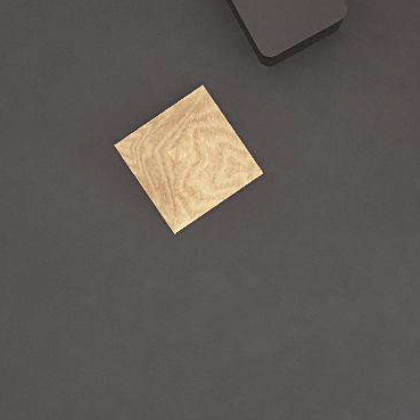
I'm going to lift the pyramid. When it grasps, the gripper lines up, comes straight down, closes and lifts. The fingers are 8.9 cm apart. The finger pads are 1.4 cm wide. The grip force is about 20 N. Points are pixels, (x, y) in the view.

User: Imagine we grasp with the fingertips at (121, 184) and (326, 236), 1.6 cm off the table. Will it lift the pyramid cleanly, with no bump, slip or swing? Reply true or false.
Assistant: false
